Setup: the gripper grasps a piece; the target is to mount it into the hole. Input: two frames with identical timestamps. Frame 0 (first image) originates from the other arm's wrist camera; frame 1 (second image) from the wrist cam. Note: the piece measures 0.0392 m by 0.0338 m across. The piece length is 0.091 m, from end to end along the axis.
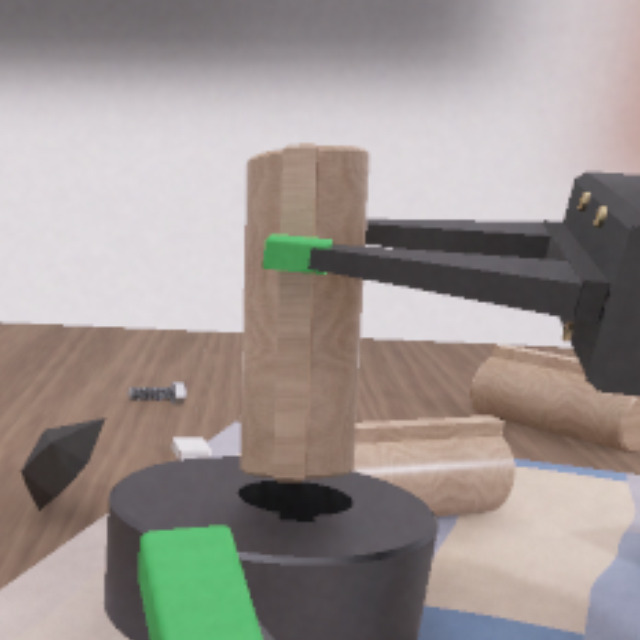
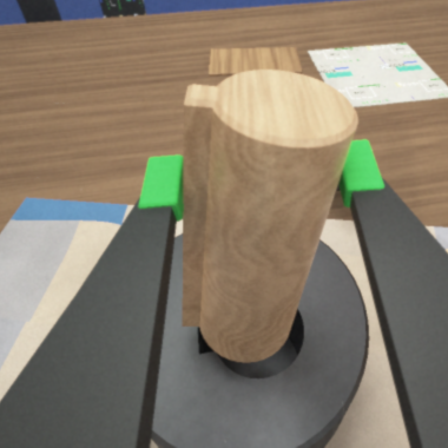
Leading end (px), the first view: x=296, y=471
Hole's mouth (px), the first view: x=295, y=497
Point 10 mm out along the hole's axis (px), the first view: x=298, y=466
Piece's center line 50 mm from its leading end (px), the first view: x=302, y=302
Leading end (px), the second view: x=245, y=317
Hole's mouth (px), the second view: x=258, y=328
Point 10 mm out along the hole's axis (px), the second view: x=258, y=317
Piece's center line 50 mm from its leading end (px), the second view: x=262, y=223
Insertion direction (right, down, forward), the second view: [-0.01, 0.72, 0.69]
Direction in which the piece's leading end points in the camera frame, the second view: [-0.14, 0.78, 0.60]
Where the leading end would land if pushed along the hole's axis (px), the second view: x=246, y=328
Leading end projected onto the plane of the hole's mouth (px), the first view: x=292, y=501
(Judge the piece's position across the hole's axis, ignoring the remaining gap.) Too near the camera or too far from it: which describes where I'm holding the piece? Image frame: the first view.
Too near the camera.
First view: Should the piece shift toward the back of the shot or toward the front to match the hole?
Toward the back
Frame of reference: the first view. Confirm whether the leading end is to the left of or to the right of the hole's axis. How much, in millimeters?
Left, 0.7 mm
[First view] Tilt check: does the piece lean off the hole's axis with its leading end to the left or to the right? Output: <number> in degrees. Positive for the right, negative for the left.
4.9
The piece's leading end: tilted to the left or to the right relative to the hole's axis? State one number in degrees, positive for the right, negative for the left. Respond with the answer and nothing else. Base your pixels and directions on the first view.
4.9
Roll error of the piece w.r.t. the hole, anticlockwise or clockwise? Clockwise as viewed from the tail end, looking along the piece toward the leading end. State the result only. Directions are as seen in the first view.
Clockwise
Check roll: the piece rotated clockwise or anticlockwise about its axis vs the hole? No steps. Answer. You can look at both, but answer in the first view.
Clockwise
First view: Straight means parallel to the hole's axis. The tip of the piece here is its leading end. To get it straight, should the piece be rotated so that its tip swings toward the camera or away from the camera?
Away from the camera
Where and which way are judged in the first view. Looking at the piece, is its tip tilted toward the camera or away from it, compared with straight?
toward
